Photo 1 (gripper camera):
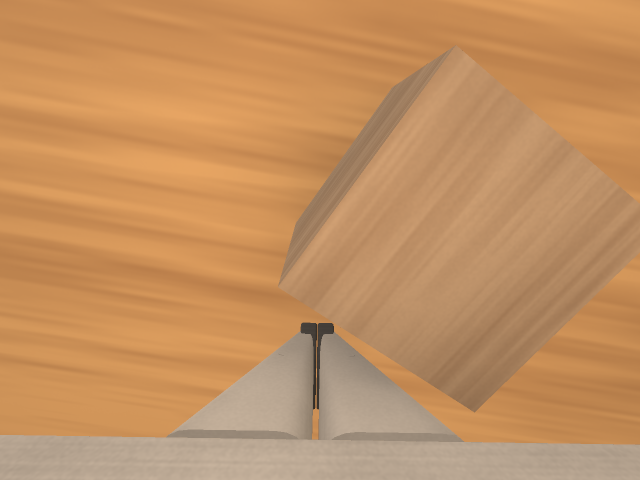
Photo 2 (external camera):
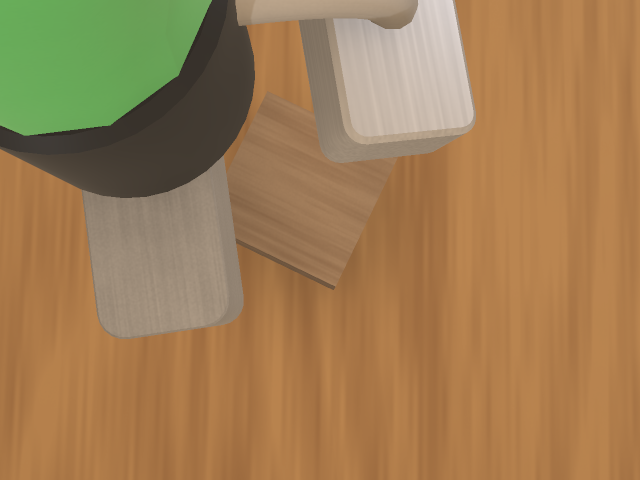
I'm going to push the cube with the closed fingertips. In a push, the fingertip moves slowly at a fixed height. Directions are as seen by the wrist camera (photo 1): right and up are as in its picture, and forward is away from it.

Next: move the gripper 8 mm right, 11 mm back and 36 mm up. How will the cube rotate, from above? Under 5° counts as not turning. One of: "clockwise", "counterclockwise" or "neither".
clockwise

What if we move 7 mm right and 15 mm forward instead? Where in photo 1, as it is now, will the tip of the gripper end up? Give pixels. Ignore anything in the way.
[336, 326]
